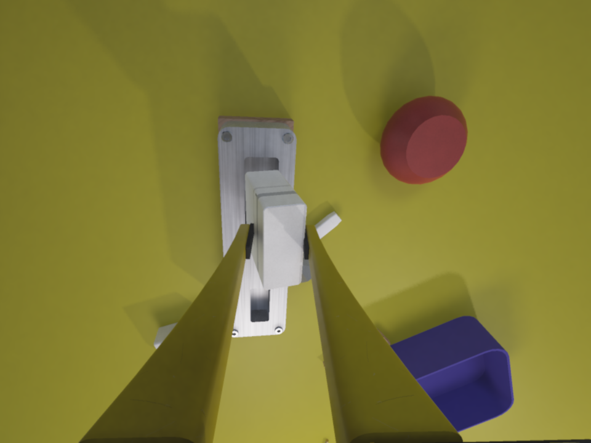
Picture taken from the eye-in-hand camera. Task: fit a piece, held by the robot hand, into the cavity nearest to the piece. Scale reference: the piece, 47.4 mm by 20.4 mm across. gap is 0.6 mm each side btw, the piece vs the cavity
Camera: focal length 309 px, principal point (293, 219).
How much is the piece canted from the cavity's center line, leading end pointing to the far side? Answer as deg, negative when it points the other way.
-4

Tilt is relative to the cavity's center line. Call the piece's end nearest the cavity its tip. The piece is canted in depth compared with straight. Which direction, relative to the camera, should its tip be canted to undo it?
Away from the camera

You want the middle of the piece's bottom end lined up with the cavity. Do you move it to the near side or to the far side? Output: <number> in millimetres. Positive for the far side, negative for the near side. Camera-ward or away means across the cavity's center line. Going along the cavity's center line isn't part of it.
-3

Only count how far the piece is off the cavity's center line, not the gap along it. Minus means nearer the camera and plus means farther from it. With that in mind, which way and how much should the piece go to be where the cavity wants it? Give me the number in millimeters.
-3 mm

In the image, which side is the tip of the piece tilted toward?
Left

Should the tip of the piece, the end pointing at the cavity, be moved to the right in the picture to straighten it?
Yes

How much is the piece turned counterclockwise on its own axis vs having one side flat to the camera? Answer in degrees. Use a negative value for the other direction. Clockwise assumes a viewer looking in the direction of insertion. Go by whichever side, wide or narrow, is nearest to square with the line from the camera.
-24

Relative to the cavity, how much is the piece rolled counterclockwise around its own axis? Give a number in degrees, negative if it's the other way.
1

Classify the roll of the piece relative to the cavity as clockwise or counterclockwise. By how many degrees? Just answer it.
1° counterclockwise

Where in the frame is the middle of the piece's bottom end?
(262, 208)

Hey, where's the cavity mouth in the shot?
(261, 194)

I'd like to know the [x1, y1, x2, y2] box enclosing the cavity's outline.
[244, 156, 279, 227]

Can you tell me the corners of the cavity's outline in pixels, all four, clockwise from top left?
(244, 156), (279, 157), (276, 226), (245, 227)

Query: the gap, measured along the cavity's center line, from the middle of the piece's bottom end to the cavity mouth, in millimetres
17

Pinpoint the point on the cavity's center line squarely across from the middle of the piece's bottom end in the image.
(262, 204)

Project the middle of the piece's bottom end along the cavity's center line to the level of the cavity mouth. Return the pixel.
(261, 197)

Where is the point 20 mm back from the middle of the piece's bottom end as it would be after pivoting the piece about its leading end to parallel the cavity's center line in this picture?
(264, 222)
